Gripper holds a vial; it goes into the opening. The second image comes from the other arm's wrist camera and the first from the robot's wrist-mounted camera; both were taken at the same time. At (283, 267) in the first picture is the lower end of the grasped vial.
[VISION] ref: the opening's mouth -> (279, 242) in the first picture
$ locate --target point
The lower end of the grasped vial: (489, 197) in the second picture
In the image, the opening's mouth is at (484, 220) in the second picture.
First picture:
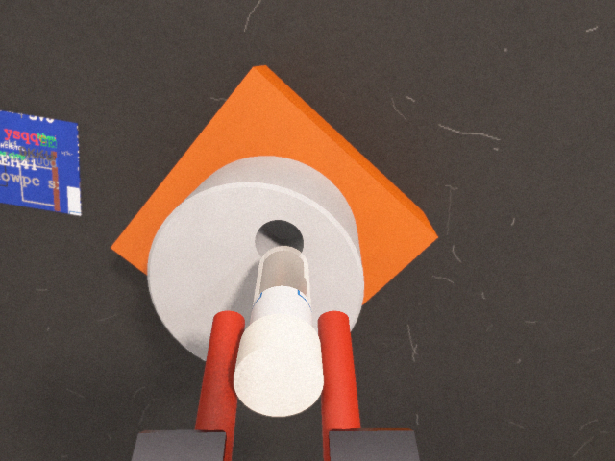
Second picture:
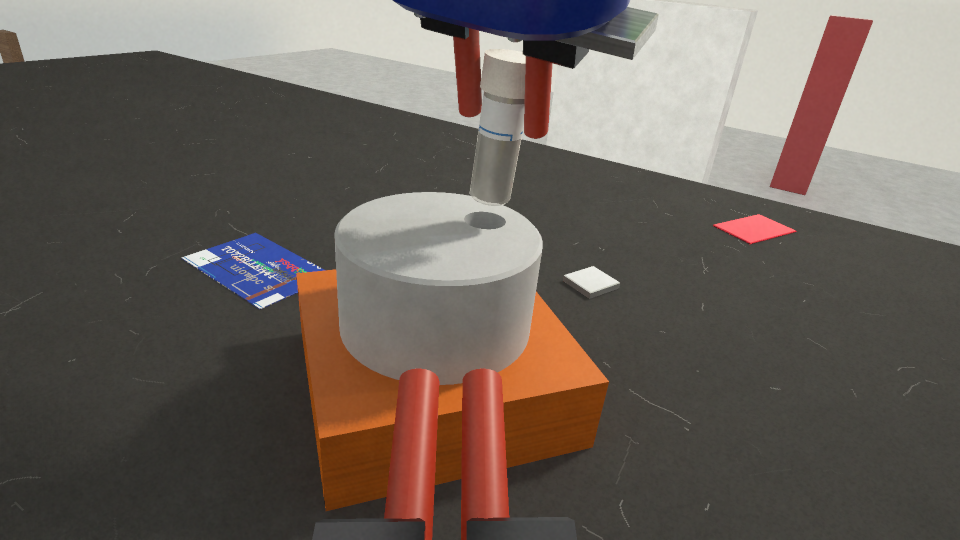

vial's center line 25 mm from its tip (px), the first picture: (282, 305)
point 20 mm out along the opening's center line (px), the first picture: (272, 266)
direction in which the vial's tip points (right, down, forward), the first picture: [-0.03, -0.39, 0.92]
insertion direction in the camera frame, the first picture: [0.05, -0.37, 0.93]
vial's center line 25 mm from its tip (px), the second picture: (498, 141)
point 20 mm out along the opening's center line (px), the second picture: (488, 177)
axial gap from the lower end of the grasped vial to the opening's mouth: 12.9 mm
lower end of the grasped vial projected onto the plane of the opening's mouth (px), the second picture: (487, 224)
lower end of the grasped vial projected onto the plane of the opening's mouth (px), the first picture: (287, 252)
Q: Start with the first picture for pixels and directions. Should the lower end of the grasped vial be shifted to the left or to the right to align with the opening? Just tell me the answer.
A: left
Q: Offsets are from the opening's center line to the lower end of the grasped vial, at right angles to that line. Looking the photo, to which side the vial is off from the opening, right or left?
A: Right
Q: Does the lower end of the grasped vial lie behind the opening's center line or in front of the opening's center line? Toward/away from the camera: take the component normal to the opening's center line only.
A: behind
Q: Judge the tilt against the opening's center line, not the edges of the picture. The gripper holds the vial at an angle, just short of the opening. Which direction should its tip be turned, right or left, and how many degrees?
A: Right, 4.8 degrees
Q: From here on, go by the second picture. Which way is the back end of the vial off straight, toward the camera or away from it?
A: Toward the camera, by 3.2°.
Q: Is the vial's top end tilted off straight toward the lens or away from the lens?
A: Toward the lens, 3.2 degrees.
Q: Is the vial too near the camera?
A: Yes
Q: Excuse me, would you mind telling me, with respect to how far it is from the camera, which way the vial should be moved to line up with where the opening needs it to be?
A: Farther from the camera
